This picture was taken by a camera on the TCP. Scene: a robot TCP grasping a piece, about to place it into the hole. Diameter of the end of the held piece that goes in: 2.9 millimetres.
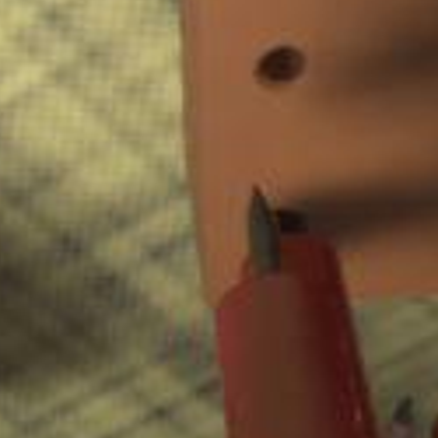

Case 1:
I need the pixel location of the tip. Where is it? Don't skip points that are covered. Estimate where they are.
(255, 185)
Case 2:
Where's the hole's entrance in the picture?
(284, 69)
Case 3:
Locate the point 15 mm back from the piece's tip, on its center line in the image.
(275, 312)
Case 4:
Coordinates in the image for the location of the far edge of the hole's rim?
(287, 86)
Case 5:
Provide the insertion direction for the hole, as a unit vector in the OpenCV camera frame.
[-0.03, -0.59, 0.81]
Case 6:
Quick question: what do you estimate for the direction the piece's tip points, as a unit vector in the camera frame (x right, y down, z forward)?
[0.00, -0.60, 0.80]
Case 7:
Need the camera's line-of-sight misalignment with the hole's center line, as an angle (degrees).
41 degrees
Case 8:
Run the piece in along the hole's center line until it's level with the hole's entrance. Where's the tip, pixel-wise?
(238, 101)
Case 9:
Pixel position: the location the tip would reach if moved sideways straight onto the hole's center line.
(304, 152)
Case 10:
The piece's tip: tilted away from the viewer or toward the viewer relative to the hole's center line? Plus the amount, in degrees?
toward, 1 degree
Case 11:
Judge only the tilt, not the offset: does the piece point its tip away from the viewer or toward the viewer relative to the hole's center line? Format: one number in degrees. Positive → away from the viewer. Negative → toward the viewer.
-1
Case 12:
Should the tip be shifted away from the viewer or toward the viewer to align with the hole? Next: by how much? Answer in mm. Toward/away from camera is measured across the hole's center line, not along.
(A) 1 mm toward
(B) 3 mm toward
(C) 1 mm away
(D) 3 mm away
B
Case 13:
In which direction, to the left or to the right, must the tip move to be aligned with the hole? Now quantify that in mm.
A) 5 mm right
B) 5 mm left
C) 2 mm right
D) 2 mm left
A
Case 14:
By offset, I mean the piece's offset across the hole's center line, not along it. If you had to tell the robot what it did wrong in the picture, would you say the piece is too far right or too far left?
I'd say it's too far left.
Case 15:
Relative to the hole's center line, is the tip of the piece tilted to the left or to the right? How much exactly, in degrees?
right, 2 degrees
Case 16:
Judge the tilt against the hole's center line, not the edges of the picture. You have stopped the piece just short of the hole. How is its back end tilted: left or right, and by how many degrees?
Left, 2°
